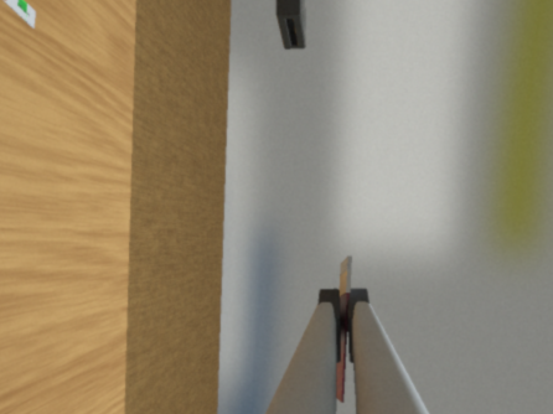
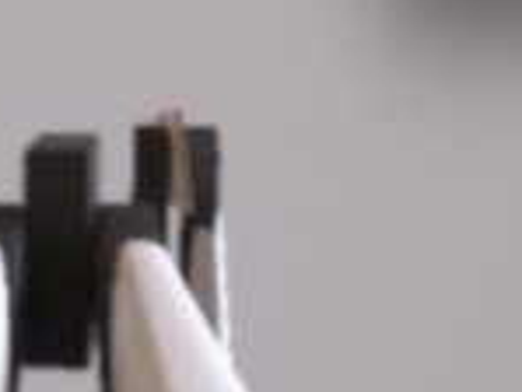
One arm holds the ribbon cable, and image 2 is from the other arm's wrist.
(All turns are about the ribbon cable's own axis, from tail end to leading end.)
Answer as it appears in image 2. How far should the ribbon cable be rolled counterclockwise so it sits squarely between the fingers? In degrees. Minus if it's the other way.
-7
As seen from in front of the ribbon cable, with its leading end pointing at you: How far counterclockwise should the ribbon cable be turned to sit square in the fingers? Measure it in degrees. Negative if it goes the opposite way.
-7
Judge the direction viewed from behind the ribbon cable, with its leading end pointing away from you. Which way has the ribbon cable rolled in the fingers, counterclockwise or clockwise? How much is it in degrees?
7 degrees clockwise
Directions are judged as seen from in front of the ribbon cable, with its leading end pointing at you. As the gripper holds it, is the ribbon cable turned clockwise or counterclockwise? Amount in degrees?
7 degrees counterclockwise
